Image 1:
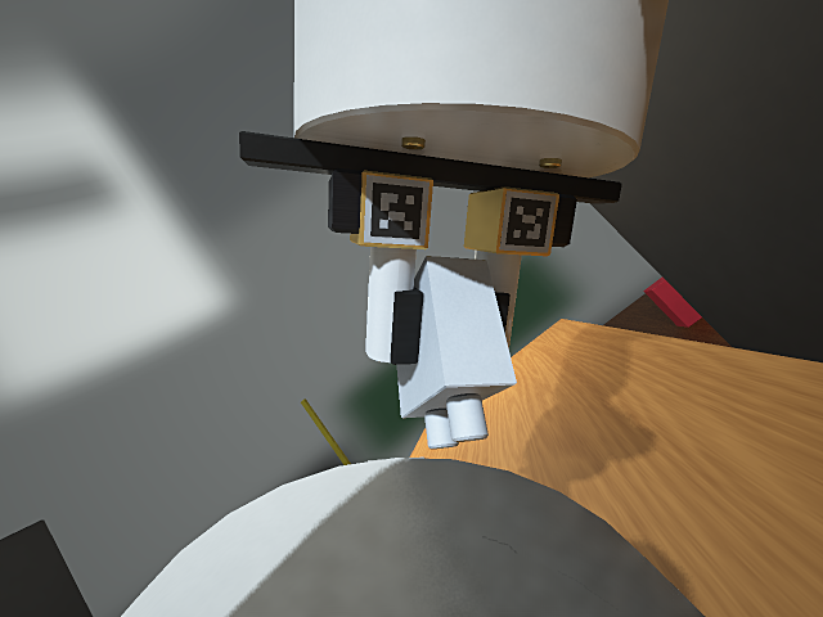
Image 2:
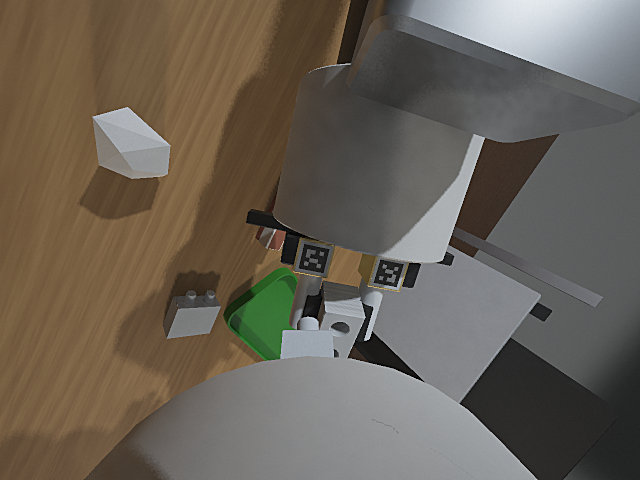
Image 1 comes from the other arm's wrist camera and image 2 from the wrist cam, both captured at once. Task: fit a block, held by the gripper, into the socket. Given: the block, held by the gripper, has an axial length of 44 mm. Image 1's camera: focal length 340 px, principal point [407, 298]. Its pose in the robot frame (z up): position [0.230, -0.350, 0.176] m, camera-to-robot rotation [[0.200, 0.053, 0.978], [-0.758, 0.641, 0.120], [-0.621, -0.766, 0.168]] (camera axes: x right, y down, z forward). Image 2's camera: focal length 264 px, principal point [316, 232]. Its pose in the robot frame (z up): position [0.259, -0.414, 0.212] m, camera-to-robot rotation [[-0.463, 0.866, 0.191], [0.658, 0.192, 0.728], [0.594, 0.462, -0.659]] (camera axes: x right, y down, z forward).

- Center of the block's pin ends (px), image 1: [456, 444]
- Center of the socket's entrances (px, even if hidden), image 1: [396, 469]
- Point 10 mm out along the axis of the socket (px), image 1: [395, 431]
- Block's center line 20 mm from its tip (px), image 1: [444, 368]
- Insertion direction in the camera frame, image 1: [0.05, 0.96, -0.29]
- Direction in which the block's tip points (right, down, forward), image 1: [0.10, 0.88, -0.46]
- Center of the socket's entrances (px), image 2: [334, 342]
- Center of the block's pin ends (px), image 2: [308, 334]
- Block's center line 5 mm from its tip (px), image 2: [307, 345]
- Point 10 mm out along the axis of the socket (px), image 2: [336, 361]
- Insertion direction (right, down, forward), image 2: [-0.02, -0.46, 0.89]
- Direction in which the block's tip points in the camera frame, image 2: [-0.02, -0.62, 0.78]
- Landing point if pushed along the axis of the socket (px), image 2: [308, 321]
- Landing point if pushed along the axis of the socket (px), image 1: [458, 473]

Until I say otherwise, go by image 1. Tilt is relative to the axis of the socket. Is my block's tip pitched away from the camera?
No.

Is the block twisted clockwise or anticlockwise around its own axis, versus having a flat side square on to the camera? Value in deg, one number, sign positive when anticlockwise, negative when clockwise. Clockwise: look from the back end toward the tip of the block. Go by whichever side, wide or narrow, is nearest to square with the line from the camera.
23

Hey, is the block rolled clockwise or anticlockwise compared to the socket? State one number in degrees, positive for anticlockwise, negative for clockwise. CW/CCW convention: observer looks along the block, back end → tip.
13

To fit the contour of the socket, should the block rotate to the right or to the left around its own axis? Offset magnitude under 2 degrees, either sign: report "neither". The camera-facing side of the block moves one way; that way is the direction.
Left

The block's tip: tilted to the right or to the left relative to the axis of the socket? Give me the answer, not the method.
Right

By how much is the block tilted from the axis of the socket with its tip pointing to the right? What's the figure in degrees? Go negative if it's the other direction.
3

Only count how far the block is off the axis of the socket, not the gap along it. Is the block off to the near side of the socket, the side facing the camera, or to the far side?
near

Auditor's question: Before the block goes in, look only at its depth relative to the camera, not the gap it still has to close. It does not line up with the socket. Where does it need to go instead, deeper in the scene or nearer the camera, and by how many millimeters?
Deeper in the scene, 9.3 mm

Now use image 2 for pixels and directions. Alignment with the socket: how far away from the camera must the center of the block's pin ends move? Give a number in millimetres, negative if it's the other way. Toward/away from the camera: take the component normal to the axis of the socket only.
14.6

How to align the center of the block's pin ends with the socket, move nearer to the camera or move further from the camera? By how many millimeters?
14.6 mm further
